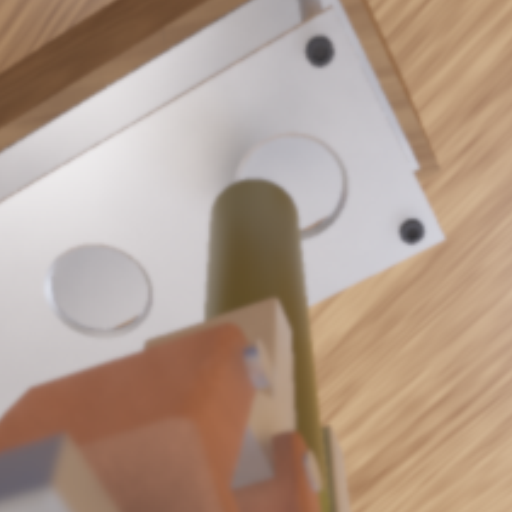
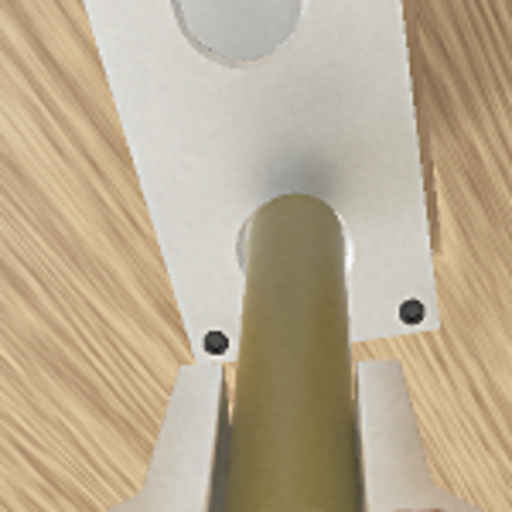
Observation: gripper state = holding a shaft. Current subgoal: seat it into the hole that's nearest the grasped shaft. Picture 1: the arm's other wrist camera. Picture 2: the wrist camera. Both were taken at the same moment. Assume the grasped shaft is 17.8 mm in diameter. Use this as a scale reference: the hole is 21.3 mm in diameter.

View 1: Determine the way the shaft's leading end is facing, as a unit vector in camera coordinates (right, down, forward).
[-0.04, -0.63, 0.77]
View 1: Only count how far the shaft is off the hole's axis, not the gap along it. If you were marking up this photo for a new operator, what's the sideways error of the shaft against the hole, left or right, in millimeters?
Left, 8 mm
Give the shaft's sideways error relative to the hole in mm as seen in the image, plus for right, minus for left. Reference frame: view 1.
-8 mm
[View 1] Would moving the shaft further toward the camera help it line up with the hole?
Yes
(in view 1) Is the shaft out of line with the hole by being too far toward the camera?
No
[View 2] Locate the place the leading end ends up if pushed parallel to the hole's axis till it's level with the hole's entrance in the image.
[296, 214]
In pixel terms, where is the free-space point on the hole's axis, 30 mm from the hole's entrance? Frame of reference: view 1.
[298, 258]
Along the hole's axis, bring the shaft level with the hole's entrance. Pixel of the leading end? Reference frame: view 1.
[253, 199]
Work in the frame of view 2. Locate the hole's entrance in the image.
[295, 251]
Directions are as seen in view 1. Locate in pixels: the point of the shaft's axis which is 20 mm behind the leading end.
[255, 269]
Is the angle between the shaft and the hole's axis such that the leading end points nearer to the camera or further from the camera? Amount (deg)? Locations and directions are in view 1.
0°
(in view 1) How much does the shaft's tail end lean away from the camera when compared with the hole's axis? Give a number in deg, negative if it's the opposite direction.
0
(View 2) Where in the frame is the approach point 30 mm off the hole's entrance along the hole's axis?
[293, 331]
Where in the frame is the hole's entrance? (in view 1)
[291, 189]
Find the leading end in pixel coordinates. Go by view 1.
[254, 220]
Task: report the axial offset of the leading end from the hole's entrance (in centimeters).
1.0
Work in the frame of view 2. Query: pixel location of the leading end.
[296, 238]
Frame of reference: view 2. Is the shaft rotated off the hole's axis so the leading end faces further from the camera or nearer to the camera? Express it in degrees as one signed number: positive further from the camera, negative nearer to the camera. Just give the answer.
0
